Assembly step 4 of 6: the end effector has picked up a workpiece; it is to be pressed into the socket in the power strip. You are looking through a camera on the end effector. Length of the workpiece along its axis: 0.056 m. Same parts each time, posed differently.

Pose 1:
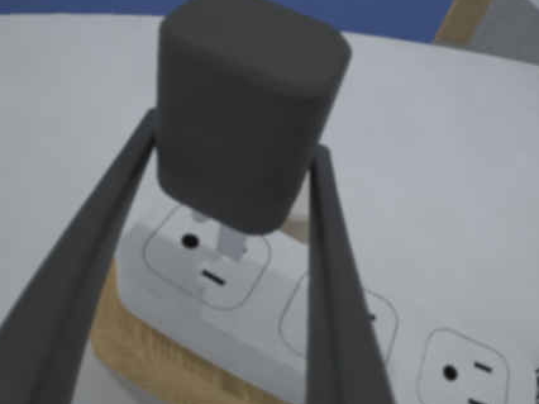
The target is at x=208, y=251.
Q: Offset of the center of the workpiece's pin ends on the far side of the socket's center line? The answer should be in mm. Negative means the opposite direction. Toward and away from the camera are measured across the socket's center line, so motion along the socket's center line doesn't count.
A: -1.2
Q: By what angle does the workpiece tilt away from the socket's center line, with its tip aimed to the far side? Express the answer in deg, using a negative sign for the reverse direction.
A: 5
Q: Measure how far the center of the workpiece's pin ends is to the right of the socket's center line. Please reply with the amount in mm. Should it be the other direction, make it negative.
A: 1.6
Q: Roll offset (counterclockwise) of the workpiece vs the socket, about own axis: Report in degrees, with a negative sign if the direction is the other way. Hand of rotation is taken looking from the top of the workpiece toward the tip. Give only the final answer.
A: 3
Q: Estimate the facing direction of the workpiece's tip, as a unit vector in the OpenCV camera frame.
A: [-0.24, 0.66, 0.71]

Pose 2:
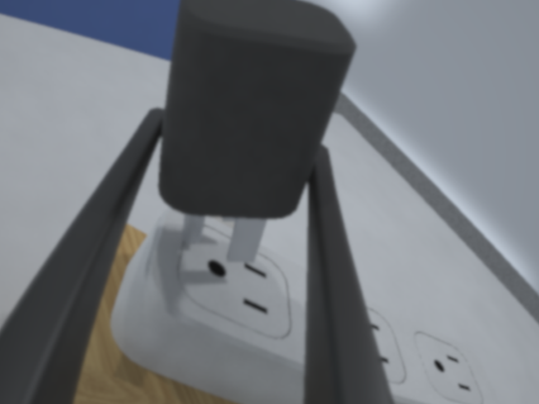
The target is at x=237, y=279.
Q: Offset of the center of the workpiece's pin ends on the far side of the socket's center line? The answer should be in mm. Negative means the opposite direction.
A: 0.9
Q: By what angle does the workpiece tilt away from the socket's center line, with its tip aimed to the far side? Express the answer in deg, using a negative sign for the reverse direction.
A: 19
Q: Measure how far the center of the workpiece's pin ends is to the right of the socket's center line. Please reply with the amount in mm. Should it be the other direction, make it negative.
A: -10.1
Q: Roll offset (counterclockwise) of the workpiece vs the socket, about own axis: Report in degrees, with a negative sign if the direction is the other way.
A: 12
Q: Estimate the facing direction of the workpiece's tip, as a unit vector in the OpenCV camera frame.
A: [-0.27, 0.78, 0.57]

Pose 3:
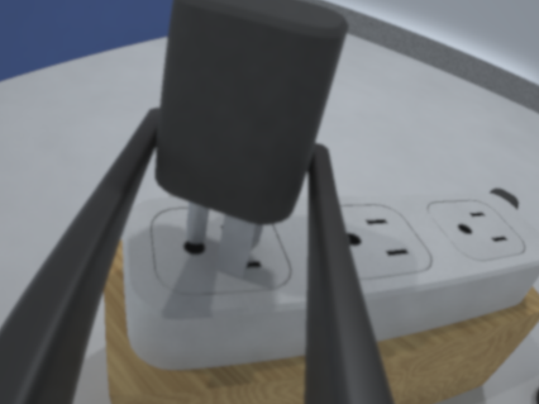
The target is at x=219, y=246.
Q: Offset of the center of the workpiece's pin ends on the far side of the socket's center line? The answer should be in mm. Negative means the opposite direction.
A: -0.2
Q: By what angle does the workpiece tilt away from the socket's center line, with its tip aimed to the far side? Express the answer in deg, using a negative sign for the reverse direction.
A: 0
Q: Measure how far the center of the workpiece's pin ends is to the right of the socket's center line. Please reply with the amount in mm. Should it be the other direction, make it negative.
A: -0.2
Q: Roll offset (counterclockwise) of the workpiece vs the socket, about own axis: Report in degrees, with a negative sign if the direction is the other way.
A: -31
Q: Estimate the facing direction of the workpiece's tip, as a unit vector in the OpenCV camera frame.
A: [-0.24, 0.84, 0.48]

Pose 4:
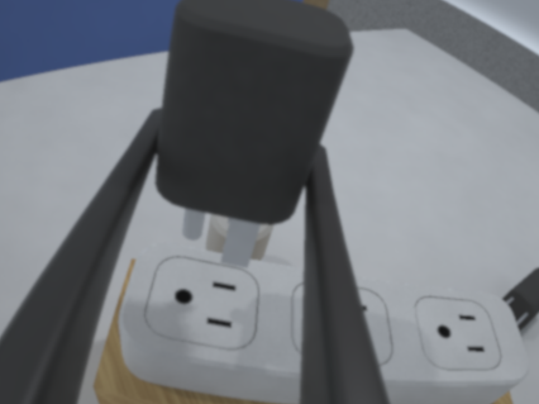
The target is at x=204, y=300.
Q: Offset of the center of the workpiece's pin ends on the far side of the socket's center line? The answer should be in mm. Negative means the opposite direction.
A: 0.0
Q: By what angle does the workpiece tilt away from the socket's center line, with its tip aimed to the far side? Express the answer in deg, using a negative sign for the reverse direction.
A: 0
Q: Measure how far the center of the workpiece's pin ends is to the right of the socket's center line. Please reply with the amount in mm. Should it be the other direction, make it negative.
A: 0.0
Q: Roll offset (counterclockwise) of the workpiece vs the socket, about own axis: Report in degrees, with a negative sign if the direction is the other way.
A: 0
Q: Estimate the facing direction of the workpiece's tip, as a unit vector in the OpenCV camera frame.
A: [-0.27, 0.78, 0.57]

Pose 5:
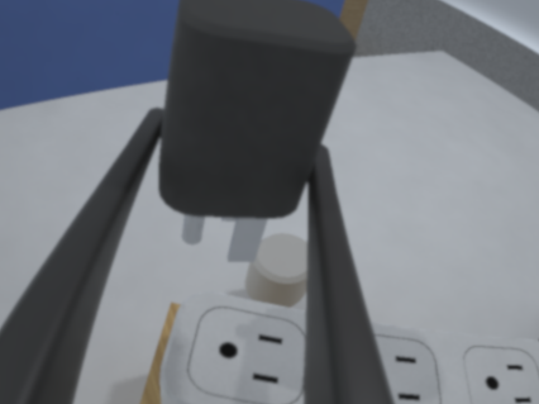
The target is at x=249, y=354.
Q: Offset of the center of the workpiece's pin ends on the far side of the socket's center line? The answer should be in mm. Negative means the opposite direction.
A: 11.6
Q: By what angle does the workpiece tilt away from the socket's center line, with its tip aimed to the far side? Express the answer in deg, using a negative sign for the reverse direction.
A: 1
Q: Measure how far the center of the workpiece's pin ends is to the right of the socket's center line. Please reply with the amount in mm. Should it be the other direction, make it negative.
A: -14.7
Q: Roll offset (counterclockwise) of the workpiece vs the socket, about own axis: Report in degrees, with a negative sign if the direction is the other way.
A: 18
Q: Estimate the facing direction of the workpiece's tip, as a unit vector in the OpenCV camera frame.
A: [-0.27, 0.78, 0.57]

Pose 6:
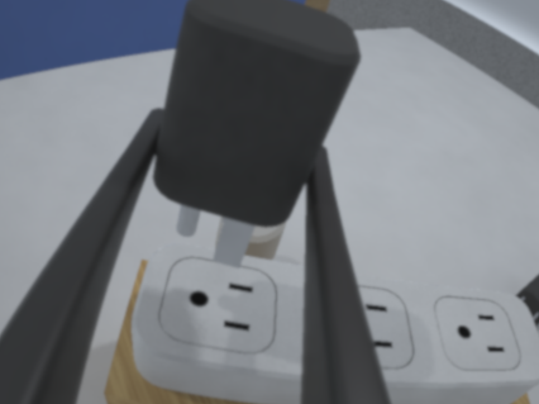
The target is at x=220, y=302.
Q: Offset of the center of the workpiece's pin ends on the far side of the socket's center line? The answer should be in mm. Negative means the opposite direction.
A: 2.5
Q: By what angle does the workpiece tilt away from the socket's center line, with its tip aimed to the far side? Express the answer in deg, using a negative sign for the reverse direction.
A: 0
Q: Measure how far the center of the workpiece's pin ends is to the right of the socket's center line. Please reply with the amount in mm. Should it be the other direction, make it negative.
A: -6.1
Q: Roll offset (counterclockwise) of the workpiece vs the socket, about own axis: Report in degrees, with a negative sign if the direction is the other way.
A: -2
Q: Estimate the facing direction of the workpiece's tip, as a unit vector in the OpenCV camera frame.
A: [-0.33, 0.76, 0.56]

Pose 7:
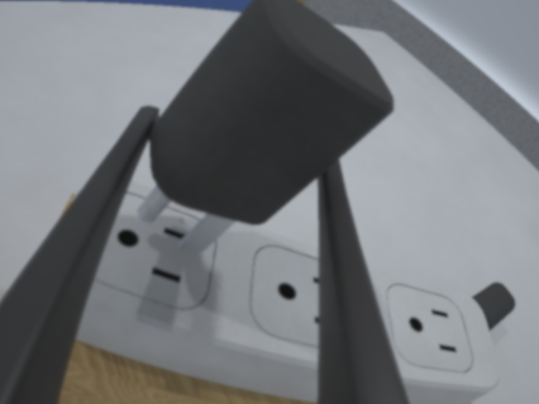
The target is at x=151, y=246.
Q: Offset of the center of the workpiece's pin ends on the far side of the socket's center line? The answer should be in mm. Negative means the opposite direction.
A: 4.8
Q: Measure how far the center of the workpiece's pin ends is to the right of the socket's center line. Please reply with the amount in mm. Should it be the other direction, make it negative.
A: 1.5
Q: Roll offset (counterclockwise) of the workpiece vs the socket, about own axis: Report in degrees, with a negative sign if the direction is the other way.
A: 20
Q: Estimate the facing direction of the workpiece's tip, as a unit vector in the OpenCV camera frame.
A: [-0.66, 0.61, 0.45]

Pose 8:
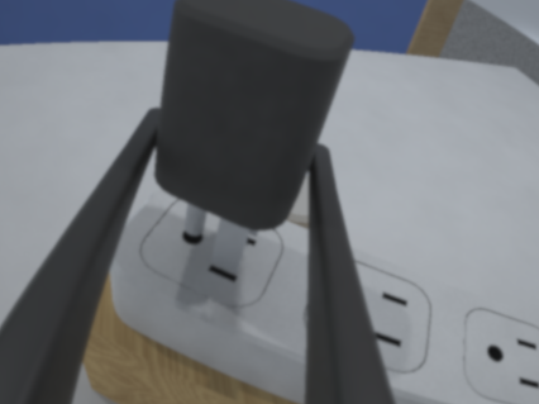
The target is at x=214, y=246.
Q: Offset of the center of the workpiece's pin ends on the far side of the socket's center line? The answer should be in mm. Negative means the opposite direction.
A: 0.2
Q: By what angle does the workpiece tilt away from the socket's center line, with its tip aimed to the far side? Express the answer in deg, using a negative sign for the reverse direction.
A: 0
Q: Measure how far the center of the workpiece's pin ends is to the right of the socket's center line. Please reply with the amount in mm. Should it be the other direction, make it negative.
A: 0.1
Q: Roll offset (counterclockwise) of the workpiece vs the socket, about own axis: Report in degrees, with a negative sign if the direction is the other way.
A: 0
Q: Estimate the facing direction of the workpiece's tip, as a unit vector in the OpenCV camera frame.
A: [-0.27, 0.78, 0.57]
